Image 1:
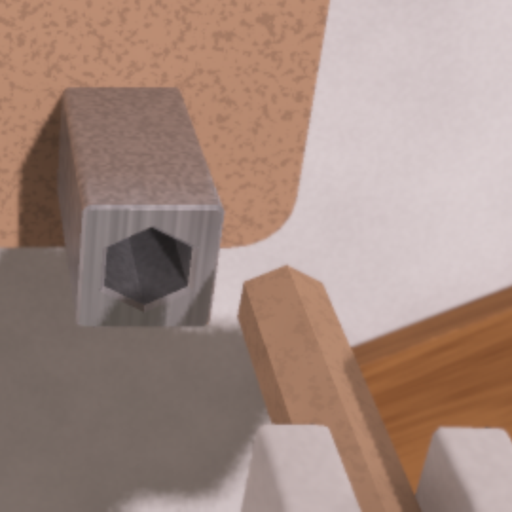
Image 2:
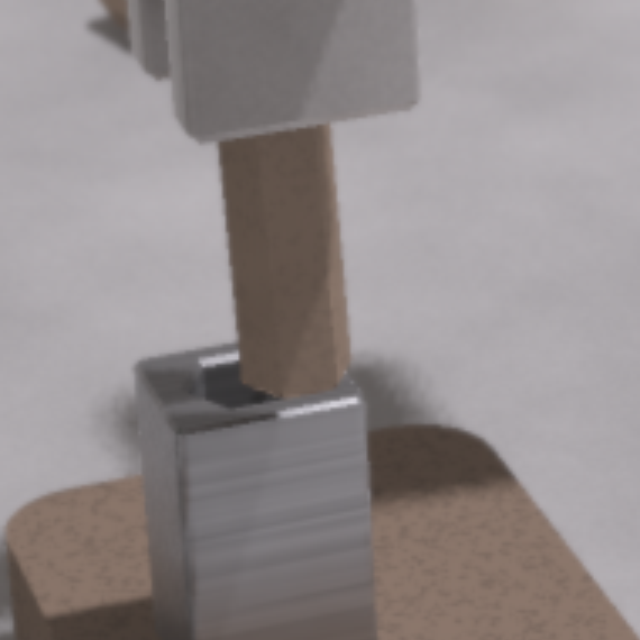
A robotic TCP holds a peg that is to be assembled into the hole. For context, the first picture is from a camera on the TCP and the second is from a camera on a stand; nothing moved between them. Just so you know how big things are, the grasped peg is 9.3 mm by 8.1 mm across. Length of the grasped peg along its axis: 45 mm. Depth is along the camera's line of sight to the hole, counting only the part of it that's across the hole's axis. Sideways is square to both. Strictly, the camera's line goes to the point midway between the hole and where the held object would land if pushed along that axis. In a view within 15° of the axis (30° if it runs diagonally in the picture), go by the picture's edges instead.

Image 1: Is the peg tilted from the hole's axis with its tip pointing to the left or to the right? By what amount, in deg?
0 deg
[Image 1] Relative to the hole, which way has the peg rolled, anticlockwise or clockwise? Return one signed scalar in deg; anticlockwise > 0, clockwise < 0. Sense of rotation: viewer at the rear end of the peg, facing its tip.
-1
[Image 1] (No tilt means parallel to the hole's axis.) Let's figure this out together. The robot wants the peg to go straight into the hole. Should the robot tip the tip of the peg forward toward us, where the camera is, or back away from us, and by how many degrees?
Back away from us, 2 degrees.
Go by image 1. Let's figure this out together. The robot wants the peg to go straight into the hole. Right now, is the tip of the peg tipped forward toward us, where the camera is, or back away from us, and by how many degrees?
Forward toward us, 2 degrees.
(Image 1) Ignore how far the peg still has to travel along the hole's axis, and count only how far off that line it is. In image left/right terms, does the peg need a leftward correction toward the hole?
Yes
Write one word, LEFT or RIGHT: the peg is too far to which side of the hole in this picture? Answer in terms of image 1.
RIGHT
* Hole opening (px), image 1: (148, 269)
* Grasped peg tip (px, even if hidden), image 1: (278, 295)
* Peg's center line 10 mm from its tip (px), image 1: (304, 365)
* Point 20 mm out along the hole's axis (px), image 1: (181, 405)
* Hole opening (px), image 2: (247, 377)
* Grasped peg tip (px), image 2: (297, 377)
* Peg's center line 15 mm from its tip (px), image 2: (281, 211)
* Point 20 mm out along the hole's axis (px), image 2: (232, 161)
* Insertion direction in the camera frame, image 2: [0.03, 0.91, 0.41]
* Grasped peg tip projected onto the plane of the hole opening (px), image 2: (301, 437)
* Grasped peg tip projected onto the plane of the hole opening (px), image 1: (264, 262)
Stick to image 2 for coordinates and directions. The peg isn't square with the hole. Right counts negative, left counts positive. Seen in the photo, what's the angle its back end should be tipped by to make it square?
-2°
